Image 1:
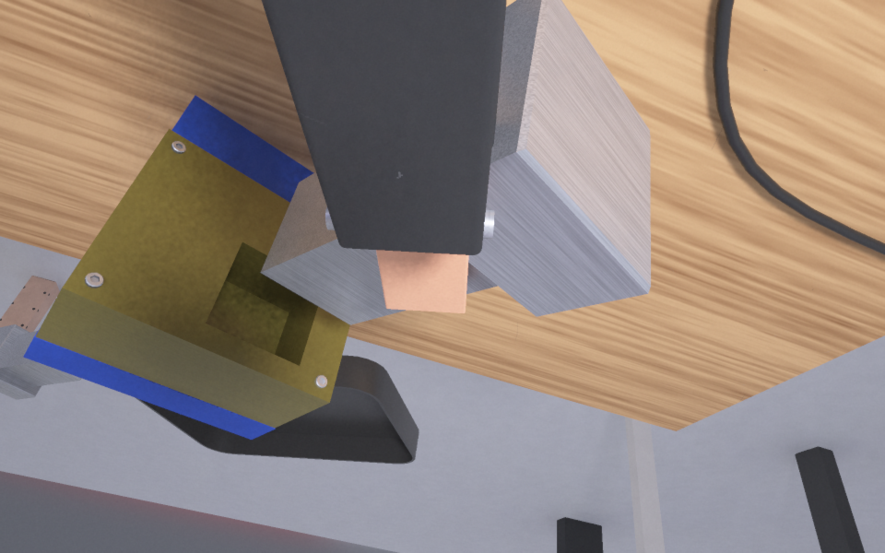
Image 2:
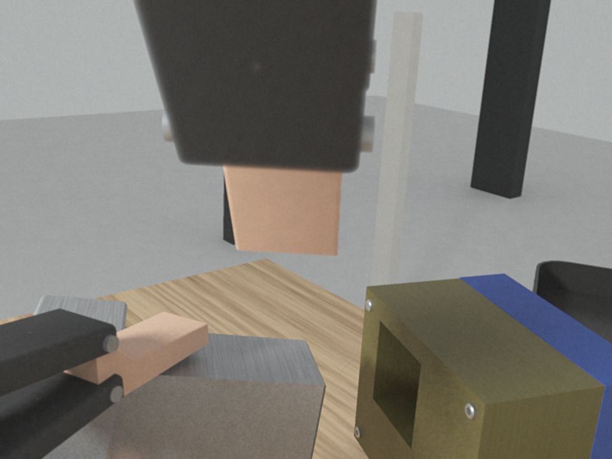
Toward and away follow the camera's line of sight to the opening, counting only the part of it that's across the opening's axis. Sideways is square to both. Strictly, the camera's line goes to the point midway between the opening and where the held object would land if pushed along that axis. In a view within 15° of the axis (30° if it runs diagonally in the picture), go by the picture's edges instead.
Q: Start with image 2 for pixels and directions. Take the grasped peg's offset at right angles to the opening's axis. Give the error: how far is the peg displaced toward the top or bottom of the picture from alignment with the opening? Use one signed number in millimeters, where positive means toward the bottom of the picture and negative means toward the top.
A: +3.2 mm
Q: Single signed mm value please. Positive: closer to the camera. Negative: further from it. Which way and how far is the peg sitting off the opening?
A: -2.4
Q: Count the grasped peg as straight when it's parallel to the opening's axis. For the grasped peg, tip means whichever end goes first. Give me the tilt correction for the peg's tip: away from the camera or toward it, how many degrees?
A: Away from the camera, 2°
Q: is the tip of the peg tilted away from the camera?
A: no
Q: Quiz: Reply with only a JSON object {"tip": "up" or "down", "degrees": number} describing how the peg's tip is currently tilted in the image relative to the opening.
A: {"tip": "down", "degrees": 10}
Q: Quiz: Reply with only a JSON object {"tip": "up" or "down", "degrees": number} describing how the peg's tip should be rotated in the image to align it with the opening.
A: {"tip": "up", "degrees": 10}
